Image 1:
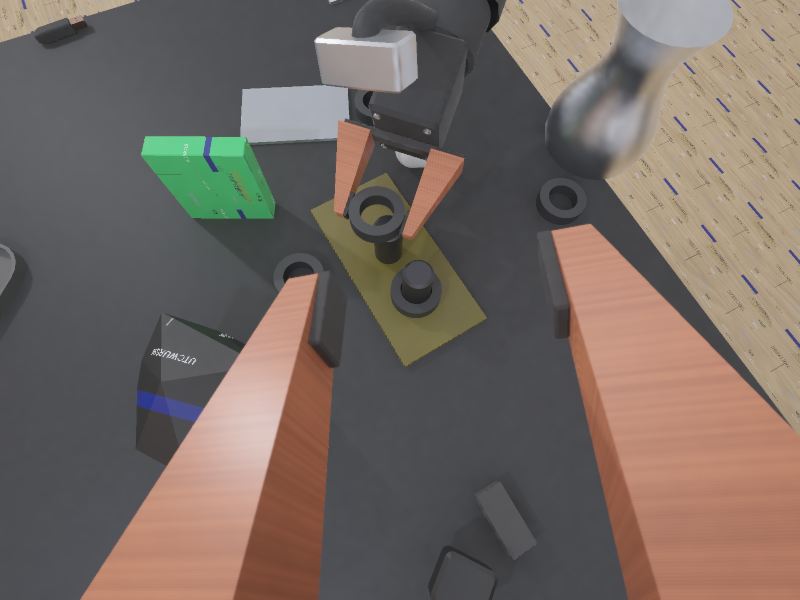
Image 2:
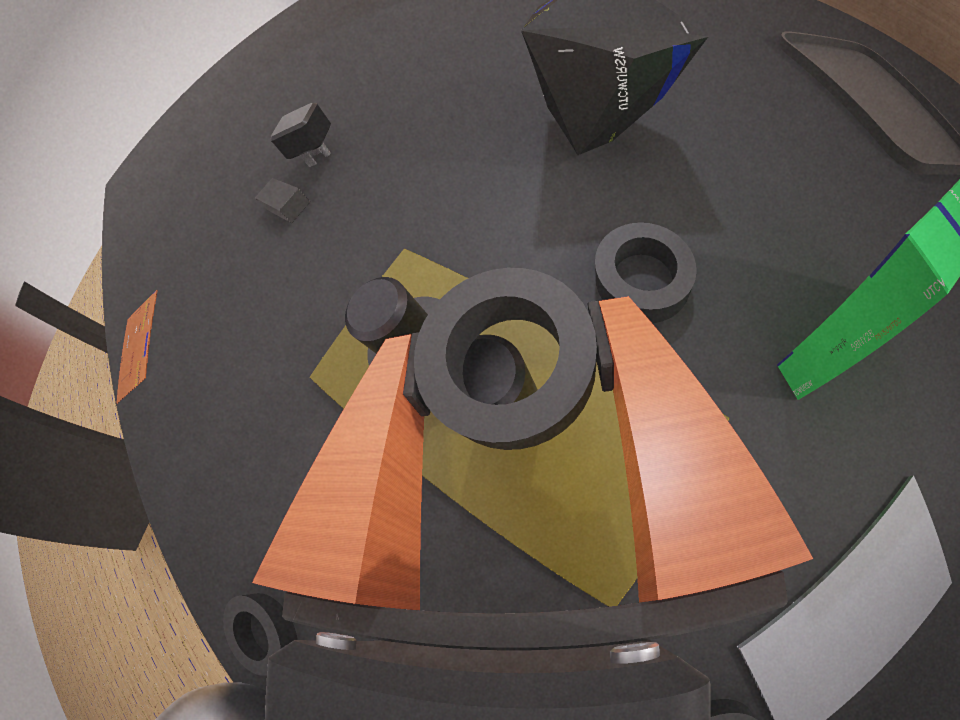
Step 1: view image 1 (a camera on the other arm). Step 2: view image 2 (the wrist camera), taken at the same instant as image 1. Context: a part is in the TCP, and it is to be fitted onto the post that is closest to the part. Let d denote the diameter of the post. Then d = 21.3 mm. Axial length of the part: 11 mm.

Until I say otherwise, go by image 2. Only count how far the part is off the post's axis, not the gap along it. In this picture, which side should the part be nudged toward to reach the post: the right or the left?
It should be nudged toward the left.

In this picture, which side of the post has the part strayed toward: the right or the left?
It has strayed toward the right.
